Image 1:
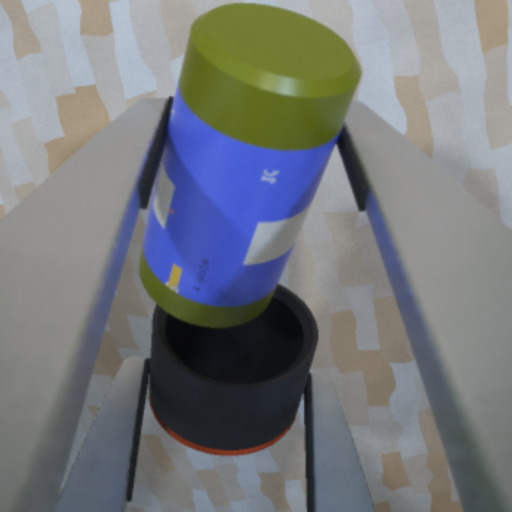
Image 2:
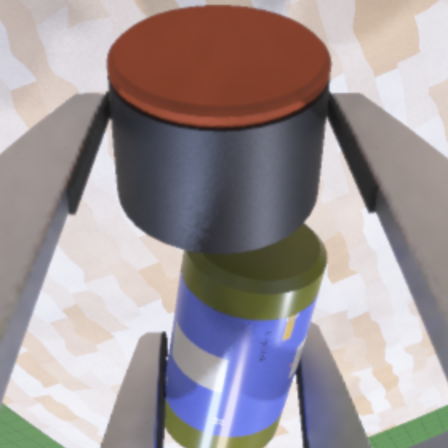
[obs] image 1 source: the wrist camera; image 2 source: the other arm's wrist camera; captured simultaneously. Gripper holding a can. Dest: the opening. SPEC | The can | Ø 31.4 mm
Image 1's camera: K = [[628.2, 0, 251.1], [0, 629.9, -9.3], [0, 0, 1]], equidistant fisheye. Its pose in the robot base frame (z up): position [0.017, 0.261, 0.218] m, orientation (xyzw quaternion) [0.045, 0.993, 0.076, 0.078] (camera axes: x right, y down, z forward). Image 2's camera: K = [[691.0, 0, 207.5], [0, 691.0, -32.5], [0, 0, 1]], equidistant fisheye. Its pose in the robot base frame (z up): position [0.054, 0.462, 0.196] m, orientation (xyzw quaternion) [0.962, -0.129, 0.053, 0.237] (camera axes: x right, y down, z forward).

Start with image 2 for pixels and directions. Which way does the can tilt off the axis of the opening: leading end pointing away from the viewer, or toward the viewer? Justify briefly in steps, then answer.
Leading end at [258, 240]
50 mm back along its center line: [226, 386]
If it were straight, that would be at [249, 371]
The difference has a component of 17.9 px toward the viewer
At about 3.01 px/mm, that's 17.9 / 3.01 = 5.9 mm
Its tail end leans asin(5.9 / 50) = 7° that way, so its leading end points away from the viewer
=> away

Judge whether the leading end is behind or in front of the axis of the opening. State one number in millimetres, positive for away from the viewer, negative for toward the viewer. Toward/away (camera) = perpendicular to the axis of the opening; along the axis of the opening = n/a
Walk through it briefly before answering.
Image 2: leading end at [258, 240], opening at [217, 183]
Image 1: leading end at [205, 278], opening at [235, 324]
Let g be the gap along the axis, d the offset away from image 2's camera, and s the offset to the right in image 2
s ≈ 8.8 mm
In image 2 it looks 12.4 mm out along the axis: 0.77 g - 0.63 d + 0.03 s = 12.4
In image 1 it looks 9.5 mm out along the axis: 0.7 g + 0.7 d - 0.11 s = 9.5
Solving: g = 15.4 mm, d = -0.4 mm
=> -0.4

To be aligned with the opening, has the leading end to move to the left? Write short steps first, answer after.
Leading end at [258, 240], opening at [217, 183]
Gap along the axis ≈ 15.4 mm
Pushed straight in, it lands at [261, 186]
Its miss has a component of 43.5 px to the right
Scale that way ≈ 4.92 px/mm
Offset = 43.5 / 4.92 = 8.8 mm
=> yes

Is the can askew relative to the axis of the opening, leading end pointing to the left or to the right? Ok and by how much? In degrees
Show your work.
Leading end at [258, 240]
50 mm back along its center line: [226, 386]
If it were straight, that would be at [249, 371]
The difference has a component of 22.6 px to the left
At about 3.88 px/mm, that's 22.6 / 3.88 = 5.8 mm
Its tail end leans asin(5.8 / 50) = 7° that way, so its leading end points to the right
=> right, 7 degrees
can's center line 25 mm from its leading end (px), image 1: [229, 201]
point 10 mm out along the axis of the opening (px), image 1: [240, 296]
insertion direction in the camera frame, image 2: [0.00, -0.93, -0.36]
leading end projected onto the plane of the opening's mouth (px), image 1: [199, 323]

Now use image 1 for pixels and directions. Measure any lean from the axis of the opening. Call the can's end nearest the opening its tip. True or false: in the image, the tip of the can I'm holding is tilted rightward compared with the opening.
False

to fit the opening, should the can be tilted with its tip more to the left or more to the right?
right
